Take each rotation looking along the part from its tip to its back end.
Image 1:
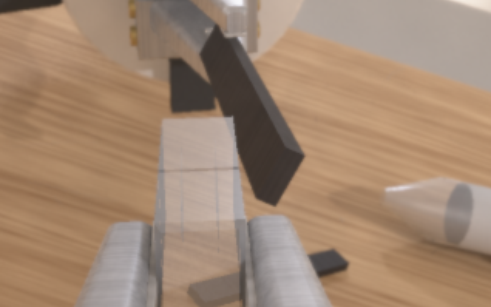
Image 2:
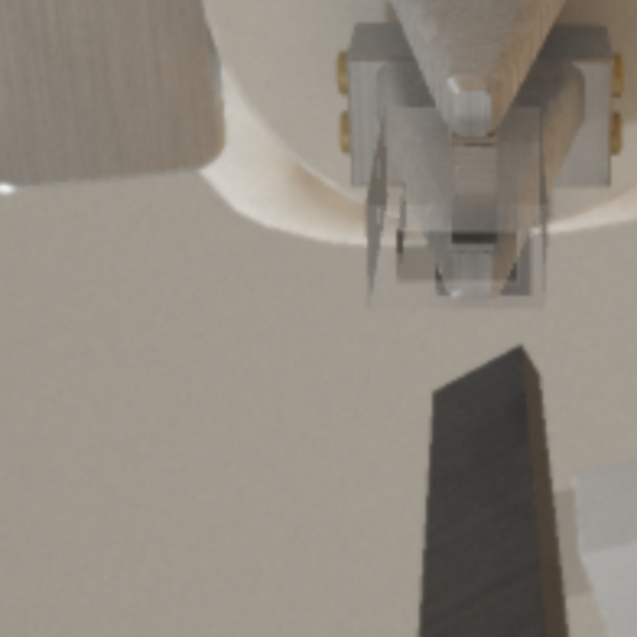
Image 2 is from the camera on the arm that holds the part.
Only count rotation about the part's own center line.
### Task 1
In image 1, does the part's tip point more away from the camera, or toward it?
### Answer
Toward

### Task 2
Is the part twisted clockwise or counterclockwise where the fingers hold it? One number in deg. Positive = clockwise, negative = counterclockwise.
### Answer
29
